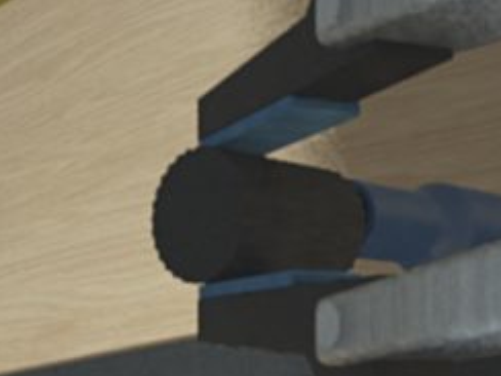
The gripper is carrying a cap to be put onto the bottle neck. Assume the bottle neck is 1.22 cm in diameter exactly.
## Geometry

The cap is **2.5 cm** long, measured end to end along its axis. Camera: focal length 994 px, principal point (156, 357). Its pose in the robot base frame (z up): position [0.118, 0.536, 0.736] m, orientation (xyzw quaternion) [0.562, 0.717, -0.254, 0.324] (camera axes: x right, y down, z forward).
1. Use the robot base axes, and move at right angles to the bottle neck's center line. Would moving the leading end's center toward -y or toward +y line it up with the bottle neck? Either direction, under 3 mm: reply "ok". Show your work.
Move toward the bottom of the picture ≈ -2.5 mm, along [1.00, 0.03, 0.00]
Move away from the viewer ≈ 1.4 mm, along [0.03, -1.00, 0.00]
y: -2.5 × 0.03 + 1.4 × -1.0 = -1.5 mm
Answer: ok

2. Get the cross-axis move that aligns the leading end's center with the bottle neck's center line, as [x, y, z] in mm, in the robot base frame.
[-2.5, -1.4, 0.0]

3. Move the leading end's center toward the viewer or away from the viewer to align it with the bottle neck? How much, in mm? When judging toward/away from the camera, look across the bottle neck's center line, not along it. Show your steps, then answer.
Leading end at (315, 230), bottle neck at (342, 217)
Gap along the axis ≈ 7.6 mm
Pushed straight on, it lands at (347, 234)
Its miss has a component of 6.9 px toward the viewer
Scale that way ≈ 5.07 px/mm
Offset = 6.9 / 5.07 = 1.4 mm
Answer: away, 1.4 mm

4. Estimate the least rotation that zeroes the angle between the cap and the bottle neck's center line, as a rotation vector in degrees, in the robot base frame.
[0, 0, 0]

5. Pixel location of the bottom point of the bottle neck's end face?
(336, 256)

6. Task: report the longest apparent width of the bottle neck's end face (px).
79 px

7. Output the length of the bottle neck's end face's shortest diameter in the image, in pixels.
61 px

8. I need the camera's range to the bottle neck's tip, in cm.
16.0 cm

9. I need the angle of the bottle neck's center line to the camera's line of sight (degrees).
39°
